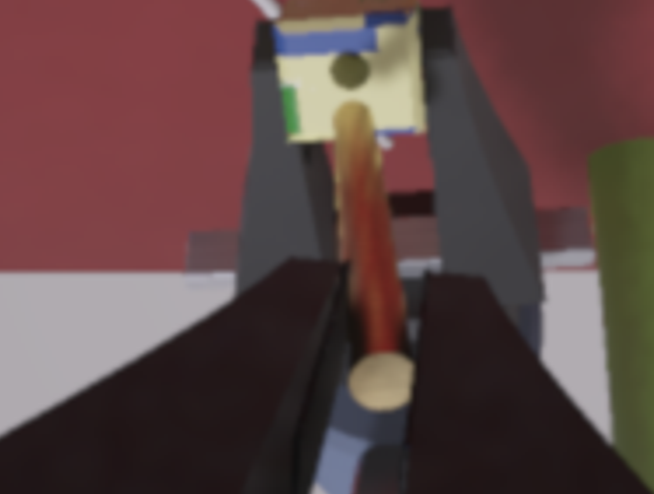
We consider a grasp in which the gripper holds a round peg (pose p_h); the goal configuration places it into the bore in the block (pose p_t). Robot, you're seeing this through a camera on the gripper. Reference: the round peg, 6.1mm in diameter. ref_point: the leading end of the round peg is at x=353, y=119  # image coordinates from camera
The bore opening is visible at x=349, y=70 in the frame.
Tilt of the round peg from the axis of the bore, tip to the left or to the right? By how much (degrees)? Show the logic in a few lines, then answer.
Tip at x=353, y=119
50 mm back along its center line: x=375, y=307
If it were straight, that would be at x=319, y=280
The difference has a component of 61.1 px to the right
At about 10.03 px/mm, that's 61.1 / 10.03 = 6.1 mm
Its rear end leans asin(6.1 / 50) = 7° that way, so its tip points to the left
Answer: 7° left
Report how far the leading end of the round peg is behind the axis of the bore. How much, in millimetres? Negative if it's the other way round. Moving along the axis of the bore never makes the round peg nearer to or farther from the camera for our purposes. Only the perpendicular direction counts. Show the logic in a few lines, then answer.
Tip at x=353, y=119, bore at x=349, y=70
Gap along the axis ≈ 11.1 mm
Pushed straight in, it lands at x=357, y=96
Its miss has a component of 23.4 px away from the viewer
Scale that way ≈ 6.13 px/mm
Offset = 23.4 / 6.13 = 3.8 mm
Answer: 3.8
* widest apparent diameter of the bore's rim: 41 px
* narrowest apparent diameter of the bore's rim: 39 px
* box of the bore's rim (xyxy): [329, 50, 370, 90]
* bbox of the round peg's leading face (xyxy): [332, 100, 373, 138]
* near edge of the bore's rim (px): x=354, y=51
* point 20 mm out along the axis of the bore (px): x=339, y=110
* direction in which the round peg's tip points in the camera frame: [-0.11, -0.42, 0.90]
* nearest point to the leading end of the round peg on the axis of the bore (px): x=344, y=91
